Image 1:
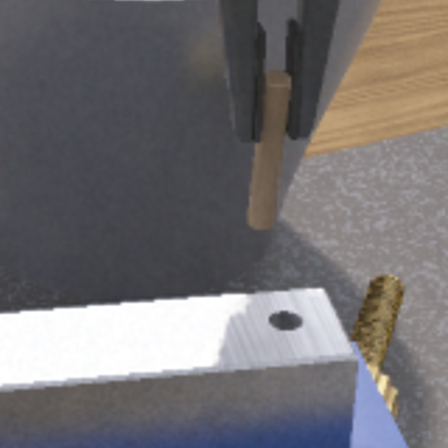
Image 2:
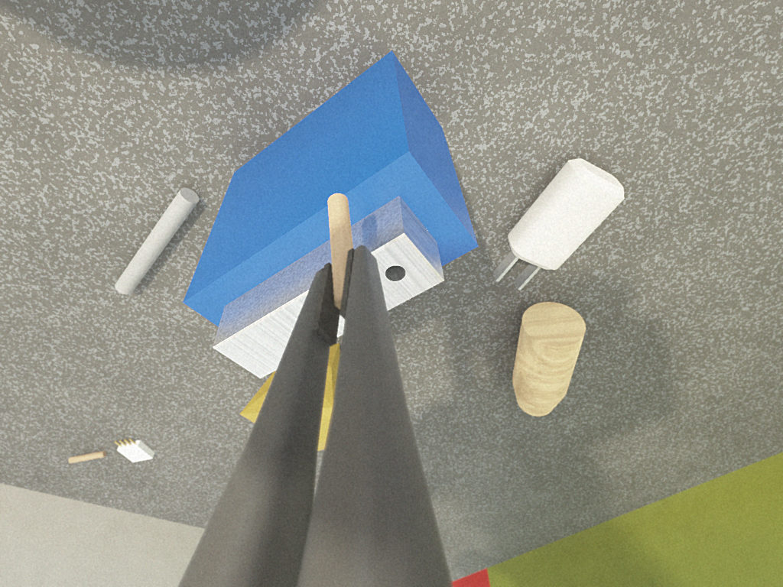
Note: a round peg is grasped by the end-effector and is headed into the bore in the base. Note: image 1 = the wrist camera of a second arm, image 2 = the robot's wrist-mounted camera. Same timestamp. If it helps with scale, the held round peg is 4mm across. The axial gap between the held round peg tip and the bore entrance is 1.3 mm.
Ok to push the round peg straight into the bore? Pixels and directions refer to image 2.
Not yet. Tilt the round peg's rear end 5° left and 7° towards the camera, pivoting on its tip. Move the round peg 12 mm right and 20 mm away from the camera. Then push it straight in.

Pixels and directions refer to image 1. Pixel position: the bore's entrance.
[285, 320]

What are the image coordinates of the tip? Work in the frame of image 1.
[260, 222]

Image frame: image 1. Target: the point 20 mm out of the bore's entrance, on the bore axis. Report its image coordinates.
[295, 195]

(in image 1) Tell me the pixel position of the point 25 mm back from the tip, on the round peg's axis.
[276, 85]

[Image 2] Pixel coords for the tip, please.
[337, 200]

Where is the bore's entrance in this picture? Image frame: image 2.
[395, 273]

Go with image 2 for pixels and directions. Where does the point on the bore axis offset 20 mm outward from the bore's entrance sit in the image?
[401, 339]

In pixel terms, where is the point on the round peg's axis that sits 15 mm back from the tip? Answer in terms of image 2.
[342, 254]

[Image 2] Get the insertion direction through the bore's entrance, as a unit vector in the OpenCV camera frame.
[-0.05, -0.68, 0.73]

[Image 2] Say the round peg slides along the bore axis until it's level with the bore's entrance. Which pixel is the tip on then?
[338, 197]

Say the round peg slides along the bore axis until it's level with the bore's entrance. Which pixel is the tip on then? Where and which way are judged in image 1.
[260, 230]

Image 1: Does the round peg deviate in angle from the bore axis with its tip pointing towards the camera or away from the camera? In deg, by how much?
Away, 8°

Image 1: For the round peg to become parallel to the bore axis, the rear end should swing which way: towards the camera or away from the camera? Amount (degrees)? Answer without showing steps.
Away, 8°
